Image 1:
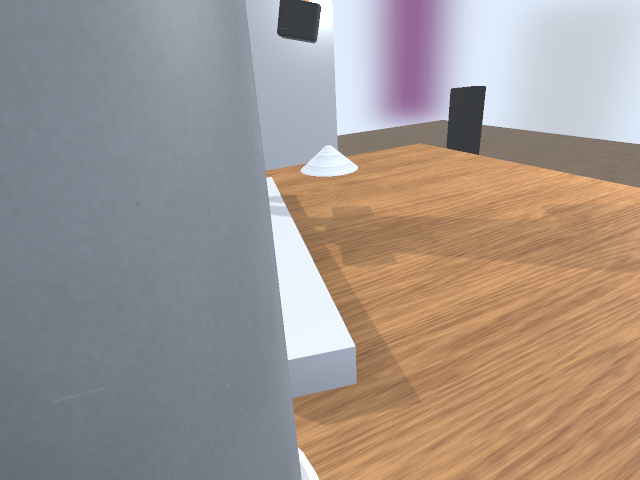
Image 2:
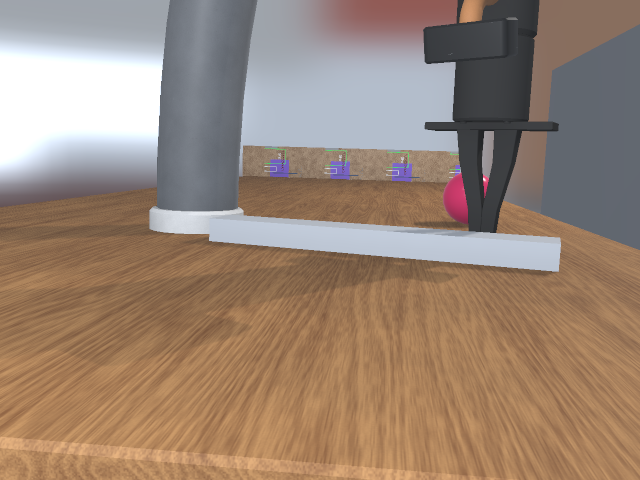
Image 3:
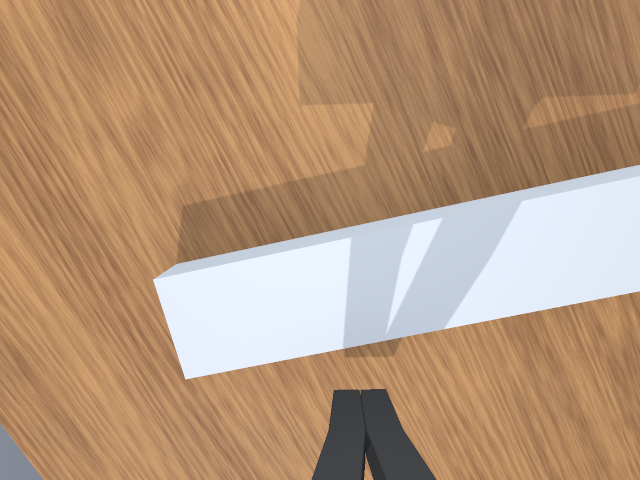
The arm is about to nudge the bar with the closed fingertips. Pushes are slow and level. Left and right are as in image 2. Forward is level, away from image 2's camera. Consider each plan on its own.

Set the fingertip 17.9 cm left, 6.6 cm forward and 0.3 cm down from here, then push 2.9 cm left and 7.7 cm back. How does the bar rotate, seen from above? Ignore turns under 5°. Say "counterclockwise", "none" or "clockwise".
counterclockwise

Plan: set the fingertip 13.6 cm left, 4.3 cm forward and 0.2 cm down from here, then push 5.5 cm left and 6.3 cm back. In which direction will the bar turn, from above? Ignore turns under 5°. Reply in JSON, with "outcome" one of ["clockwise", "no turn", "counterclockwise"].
{"outcome": "counterclockwise"}

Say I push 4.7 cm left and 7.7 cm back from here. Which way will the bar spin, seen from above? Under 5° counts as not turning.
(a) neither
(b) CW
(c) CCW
b

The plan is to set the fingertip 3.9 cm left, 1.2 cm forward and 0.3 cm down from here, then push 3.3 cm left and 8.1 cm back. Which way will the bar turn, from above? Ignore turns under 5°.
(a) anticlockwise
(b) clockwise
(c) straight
b

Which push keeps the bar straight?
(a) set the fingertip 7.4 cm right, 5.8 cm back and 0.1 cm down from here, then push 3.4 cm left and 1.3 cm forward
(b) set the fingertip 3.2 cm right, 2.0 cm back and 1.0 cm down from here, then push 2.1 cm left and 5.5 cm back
(a)
